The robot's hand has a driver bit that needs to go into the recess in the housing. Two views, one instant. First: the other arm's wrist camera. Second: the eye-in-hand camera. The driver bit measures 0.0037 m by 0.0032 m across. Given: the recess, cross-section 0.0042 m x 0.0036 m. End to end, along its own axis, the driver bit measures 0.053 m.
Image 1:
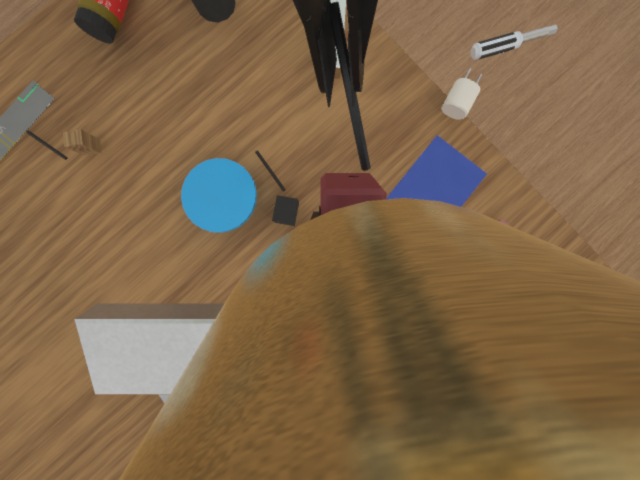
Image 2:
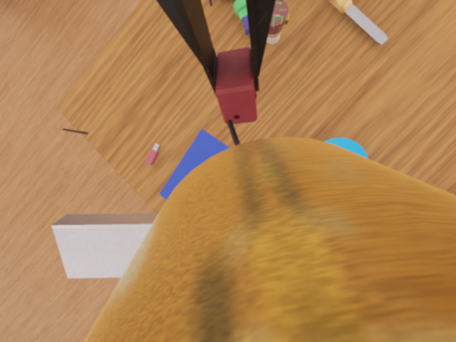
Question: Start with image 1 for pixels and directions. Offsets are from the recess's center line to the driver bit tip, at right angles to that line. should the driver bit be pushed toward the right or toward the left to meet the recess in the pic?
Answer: toward the left

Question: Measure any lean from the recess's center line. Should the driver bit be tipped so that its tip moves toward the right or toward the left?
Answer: Its tip should move toward the left.

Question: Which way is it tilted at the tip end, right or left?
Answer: right

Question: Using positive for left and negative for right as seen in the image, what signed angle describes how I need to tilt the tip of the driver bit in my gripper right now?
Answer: 14°

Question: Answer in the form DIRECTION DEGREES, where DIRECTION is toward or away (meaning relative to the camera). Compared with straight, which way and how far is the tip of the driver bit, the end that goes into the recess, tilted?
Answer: away 6
